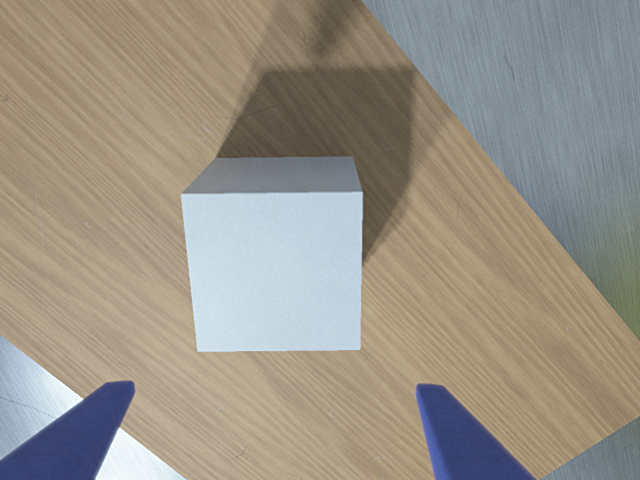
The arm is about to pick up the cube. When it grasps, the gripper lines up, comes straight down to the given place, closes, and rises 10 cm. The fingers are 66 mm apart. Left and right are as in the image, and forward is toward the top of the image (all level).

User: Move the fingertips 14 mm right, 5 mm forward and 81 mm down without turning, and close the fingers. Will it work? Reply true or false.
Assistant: false

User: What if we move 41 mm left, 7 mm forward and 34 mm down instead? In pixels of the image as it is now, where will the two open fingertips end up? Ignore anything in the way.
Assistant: (30, 296) and (257, 298)
